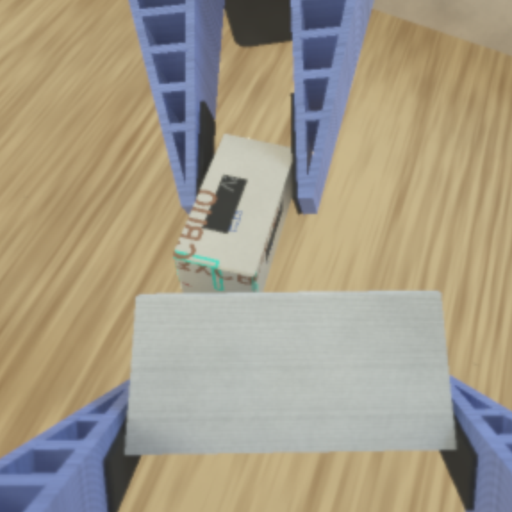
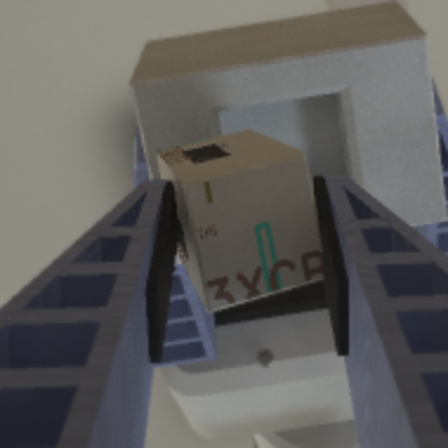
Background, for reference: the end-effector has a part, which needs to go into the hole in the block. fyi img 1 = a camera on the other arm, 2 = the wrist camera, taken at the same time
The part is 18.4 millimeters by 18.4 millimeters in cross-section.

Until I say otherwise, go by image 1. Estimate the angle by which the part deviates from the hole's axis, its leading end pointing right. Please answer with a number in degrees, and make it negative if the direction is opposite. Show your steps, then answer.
Leading end at [216, 287]
30 mm back along its center line: [252, 187]
If it were straight, that would be at [219, 167]
The difference has a component of 32.5 px right
At about 4.04 px/mm, that's 32.5 / 4.04 = 8.0 mm
Its back end leans asin(8.0 / 30) = 15° that way, so its leading end points left
=> -15
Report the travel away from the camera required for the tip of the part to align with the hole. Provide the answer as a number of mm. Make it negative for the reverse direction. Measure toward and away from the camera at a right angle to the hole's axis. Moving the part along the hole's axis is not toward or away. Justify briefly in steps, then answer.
Image 1: leading end at [216, 287], hole at [283, 311]
Image 2: leading end at [212, 187], hole at [288, 162]
Let g be the gap along the axis, d the offset away from image 1's camera, and s the offset to the right in image 1
s ≈ -15.2 mm
In image 1 it looks 5.6 mm out along the axis: 0.98 g - 0.2 d - 0.01 s = 5.6
In image 2 it looks 2.3 mm out along the axis: 0.43 g - 0.9 d - 0.07 s = 2.3
Solving: g = 5.8 mm, d = 1.4 mm
=> -1.4
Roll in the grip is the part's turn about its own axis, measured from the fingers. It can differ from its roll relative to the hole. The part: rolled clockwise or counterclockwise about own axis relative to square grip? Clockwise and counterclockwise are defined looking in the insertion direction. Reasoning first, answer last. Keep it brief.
Across its leading end, its midline runs from [179, 278] to [253, 296]
Square in the fingers, that would run from [180, 282] to [252, 292]
So it's rolled about 10° counterclockwise
=> counterclockwise
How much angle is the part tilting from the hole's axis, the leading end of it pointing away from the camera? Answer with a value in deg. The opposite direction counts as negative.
-14
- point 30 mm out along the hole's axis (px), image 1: [282, 187]
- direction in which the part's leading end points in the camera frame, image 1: [-0.24, 0.81, -0.53]
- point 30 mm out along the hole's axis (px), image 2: [301, 245]
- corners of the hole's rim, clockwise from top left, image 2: [217, 115], [341, 95], [357, 208], [238, 227]
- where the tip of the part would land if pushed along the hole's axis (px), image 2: [213, 173]
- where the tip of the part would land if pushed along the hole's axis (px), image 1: [215, 312]
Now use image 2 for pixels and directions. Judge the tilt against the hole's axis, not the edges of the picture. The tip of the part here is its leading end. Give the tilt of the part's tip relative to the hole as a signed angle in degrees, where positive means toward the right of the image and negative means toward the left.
-13°
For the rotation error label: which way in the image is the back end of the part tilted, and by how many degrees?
Right, 13°
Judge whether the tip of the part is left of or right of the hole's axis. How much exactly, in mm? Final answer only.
15.2 mm left
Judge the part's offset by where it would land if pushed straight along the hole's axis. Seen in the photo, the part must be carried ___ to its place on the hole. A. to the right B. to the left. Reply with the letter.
A
